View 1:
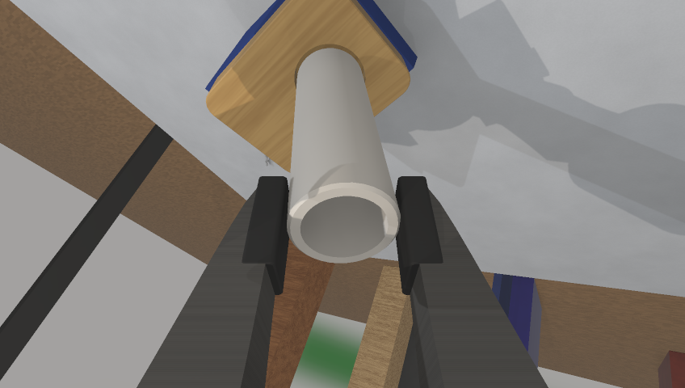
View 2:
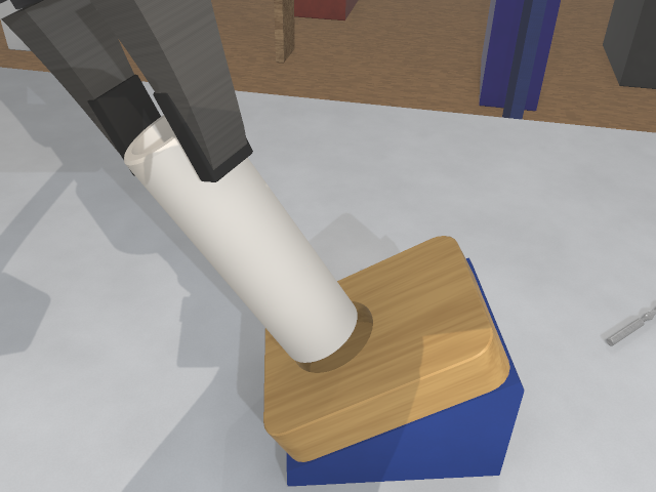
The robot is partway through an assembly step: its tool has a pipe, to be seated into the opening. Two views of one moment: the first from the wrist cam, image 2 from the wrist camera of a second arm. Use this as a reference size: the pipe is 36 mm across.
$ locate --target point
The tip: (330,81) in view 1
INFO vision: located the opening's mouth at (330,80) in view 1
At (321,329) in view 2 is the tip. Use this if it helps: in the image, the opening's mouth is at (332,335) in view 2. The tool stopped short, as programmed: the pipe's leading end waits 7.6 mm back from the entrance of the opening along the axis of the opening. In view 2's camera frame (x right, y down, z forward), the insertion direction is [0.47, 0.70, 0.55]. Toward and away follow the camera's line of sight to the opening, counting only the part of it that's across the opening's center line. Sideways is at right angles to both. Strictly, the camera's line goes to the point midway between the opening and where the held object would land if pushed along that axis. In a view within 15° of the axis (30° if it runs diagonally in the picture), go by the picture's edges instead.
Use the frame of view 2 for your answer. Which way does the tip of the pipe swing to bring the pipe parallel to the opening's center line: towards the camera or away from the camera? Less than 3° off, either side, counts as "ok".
ok
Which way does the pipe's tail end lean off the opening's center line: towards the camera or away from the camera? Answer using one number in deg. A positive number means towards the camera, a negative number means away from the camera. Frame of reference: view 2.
-2
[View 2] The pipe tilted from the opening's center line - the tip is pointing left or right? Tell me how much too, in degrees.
Right, 1°
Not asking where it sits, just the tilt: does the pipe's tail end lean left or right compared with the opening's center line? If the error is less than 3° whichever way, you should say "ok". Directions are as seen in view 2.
ok
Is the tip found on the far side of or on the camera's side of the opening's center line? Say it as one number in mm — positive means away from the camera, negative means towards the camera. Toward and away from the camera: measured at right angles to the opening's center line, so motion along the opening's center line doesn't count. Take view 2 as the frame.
-1.0
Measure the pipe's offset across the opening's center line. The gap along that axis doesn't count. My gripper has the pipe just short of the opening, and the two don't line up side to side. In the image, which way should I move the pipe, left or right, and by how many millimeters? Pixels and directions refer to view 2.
Right, 2.3 mm
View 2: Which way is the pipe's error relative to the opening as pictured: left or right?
Left
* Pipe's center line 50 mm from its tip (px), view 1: (334,128)
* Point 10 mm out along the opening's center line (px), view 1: (330,88)
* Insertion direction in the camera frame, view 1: [-0.03, -0.65, 0.76]
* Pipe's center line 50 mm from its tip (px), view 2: (259,250)
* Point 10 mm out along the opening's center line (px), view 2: (321,321)
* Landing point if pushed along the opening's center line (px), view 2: (329,339)
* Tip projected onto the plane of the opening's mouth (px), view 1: (330,76)
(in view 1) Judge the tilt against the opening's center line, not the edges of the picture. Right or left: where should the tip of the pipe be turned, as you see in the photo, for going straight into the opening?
right
